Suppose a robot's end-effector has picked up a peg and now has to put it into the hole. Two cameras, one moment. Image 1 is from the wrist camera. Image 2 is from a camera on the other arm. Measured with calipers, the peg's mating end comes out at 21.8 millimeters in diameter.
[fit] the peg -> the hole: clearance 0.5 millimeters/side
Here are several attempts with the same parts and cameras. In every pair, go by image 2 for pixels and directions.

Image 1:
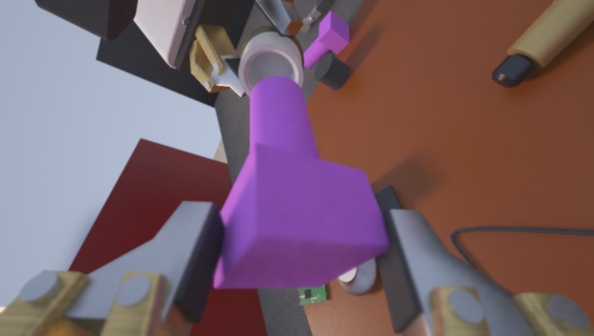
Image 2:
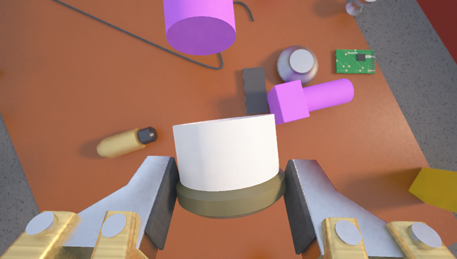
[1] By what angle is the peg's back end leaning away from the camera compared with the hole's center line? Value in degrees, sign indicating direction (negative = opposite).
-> +7
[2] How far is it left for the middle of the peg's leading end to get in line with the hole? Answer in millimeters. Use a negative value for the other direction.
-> -4
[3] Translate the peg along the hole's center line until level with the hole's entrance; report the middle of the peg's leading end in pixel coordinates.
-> [212, 120]
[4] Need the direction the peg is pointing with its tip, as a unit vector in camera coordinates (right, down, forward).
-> [0.09, 0.99, -0.05]
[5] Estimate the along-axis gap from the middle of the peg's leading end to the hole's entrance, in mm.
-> 26 mm

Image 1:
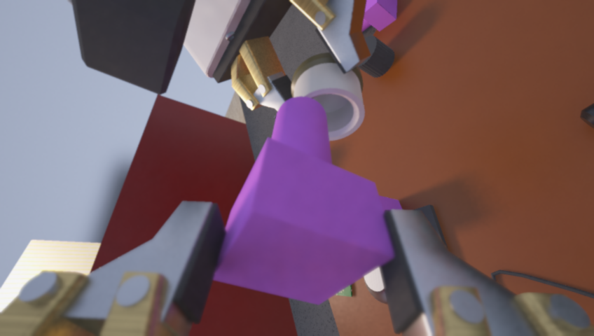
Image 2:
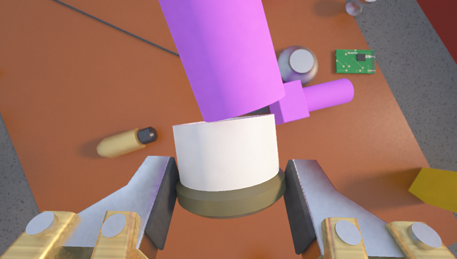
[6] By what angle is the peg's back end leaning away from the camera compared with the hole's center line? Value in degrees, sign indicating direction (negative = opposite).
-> -9
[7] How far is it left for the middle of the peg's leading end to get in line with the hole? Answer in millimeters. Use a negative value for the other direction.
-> +6
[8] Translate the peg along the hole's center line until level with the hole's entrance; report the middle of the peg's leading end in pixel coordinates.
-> [244, 118]
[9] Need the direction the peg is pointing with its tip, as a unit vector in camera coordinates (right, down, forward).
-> [0.32, 0.92, 0.23]
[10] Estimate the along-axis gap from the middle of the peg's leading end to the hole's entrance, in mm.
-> 3 mm
